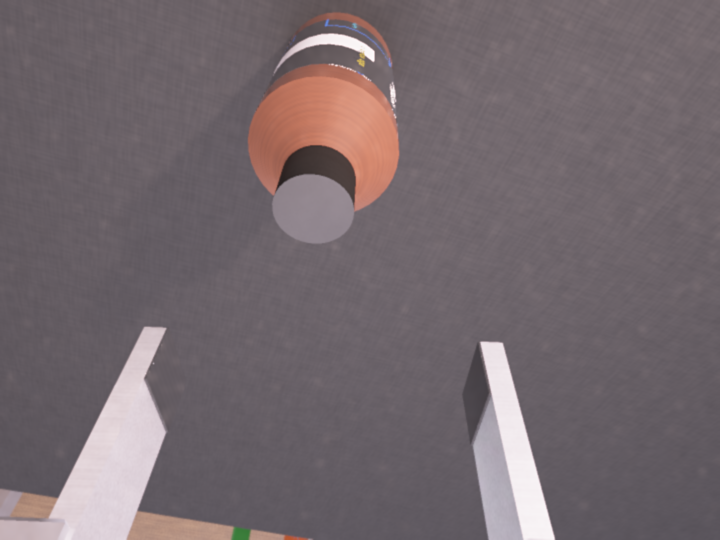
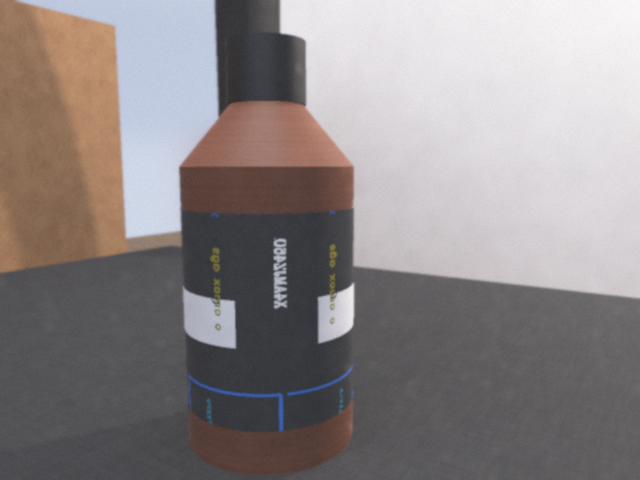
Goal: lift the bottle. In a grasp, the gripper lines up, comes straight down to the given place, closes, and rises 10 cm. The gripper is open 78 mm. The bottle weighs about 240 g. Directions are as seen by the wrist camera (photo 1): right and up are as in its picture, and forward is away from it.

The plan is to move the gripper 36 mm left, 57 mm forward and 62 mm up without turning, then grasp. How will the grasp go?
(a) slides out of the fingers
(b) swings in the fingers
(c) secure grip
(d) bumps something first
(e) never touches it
d

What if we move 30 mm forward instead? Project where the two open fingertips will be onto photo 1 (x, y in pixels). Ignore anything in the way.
(213, 339) and (449, 350)

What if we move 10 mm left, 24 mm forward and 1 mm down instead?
(174, 345) and (420, 356)

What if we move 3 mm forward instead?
(182, 354) and (466, 366)

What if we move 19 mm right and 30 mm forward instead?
(269, 339) and (505, 350)

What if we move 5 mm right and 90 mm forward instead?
(263, 320) and (434, 328)

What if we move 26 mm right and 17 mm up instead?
(276, 292) and (566, 305)

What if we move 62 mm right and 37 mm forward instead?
(398, 336) and (623, 346)
